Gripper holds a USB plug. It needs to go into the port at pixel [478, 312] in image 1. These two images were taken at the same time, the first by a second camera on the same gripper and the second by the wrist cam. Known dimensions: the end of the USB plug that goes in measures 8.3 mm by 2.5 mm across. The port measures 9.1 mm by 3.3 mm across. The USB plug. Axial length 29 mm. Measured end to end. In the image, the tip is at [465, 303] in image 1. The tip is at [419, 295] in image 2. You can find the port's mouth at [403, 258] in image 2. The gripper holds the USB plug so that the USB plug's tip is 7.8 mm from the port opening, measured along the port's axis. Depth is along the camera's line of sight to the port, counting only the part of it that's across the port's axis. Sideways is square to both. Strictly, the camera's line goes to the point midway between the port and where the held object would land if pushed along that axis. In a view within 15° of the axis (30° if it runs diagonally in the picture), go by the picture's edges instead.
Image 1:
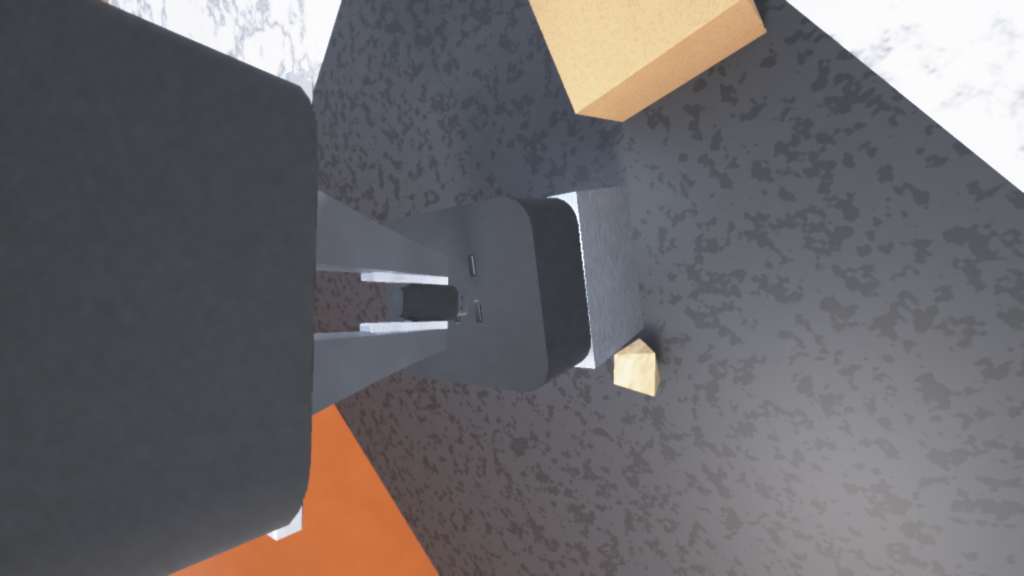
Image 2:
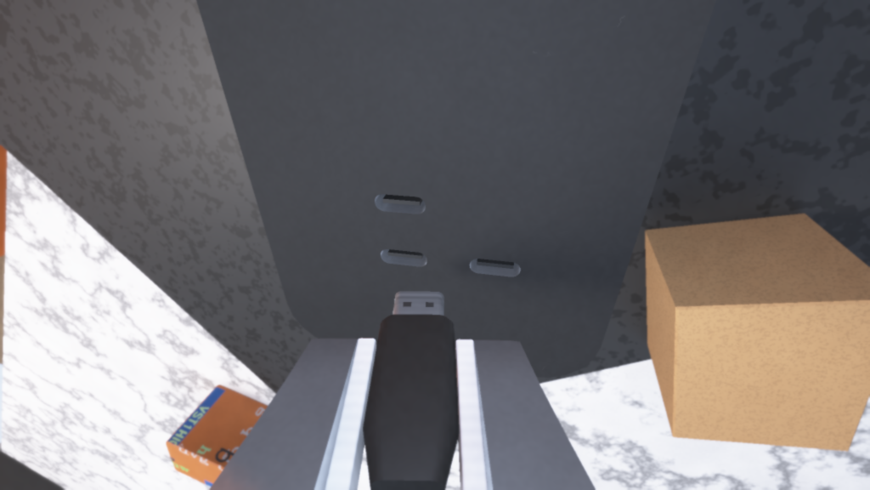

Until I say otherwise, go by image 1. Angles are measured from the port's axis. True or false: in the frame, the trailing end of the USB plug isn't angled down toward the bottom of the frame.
True

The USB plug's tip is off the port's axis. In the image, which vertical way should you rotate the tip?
Up

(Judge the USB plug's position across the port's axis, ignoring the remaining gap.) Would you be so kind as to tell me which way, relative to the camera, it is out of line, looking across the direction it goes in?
Toward the camera

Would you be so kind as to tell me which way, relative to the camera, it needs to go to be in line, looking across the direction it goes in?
Away from the camera

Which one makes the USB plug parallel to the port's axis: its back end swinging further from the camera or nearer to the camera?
Further

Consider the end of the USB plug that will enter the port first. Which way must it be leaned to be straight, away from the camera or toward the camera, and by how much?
Toward the camera, 5°

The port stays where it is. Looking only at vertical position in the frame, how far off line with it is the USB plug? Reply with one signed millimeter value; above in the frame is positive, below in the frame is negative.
+4.4 mm

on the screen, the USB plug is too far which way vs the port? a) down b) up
b
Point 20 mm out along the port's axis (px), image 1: [437, 324]
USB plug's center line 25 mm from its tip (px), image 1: [409, 302]
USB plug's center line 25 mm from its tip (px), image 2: [410, 445]
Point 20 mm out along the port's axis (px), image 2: [365, 336]
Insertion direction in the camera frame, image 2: [0.20, -0.53, 0.82]
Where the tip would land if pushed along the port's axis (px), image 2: [429, 269]
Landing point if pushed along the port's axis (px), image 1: [480, 298]

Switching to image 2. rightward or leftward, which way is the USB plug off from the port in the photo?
rightward

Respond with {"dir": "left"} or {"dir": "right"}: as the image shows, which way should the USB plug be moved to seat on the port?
{"dir": "left"}
